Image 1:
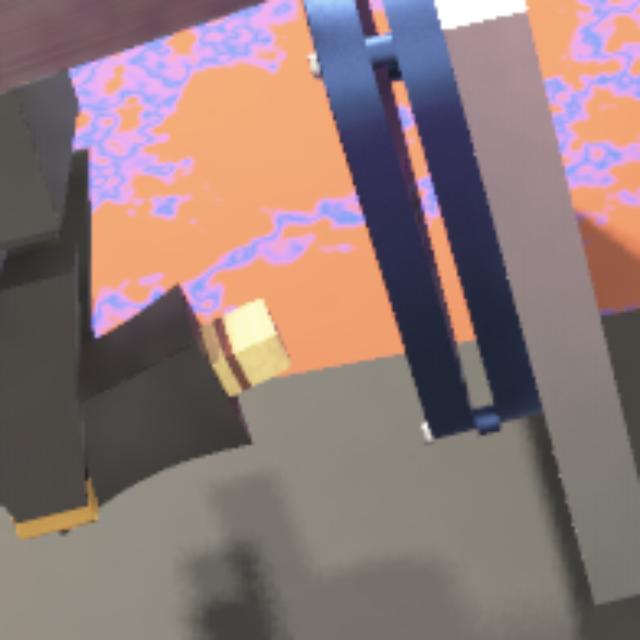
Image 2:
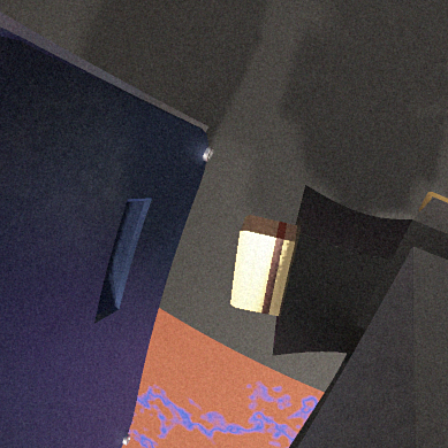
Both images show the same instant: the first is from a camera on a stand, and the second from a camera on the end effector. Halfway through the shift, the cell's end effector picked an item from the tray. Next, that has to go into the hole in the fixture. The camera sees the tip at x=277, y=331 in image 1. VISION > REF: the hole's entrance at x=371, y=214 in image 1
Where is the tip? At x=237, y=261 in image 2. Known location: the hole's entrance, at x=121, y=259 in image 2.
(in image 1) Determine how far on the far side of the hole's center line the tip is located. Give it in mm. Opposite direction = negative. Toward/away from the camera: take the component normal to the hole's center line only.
+6

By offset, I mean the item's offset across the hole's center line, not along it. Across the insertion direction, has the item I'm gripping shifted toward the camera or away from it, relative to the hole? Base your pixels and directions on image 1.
It has shifted away from the camera.

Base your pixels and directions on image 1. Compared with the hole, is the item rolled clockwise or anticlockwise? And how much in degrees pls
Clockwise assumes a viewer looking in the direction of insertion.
Anticlockwise, 26°

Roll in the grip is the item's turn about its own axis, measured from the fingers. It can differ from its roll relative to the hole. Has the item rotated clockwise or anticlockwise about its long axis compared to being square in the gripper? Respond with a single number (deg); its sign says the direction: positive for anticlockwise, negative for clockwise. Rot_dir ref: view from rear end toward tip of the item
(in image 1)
-1

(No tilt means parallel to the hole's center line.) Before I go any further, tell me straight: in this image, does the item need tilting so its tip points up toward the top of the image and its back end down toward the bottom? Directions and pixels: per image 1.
No

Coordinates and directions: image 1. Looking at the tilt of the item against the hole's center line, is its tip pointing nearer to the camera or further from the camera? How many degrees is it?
Further, 2°

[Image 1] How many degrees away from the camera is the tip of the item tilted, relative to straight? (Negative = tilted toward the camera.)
2°

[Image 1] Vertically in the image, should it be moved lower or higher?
Higher

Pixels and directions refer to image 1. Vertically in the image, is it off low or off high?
Low

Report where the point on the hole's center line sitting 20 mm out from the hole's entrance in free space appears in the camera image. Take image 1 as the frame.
x=257, y=241

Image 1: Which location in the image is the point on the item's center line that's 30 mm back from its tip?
x=120, y=407

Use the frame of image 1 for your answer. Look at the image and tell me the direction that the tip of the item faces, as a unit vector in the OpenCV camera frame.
[0.88, -0.45, 0.13]

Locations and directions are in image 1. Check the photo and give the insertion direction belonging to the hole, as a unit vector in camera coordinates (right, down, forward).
[0.96, -0.25, 0.13]

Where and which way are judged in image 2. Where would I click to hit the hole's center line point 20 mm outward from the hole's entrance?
x=203, y=302

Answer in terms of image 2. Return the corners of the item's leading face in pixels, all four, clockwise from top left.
x=245, y=216, x=234, y=287, x=230, y=304, x=240, y=231

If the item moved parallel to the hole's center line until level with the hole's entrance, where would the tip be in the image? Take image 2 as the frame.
x=159, y=224

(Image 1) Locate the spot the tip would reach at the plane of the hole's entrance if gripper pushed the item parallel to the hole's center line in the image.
x=396, y=302
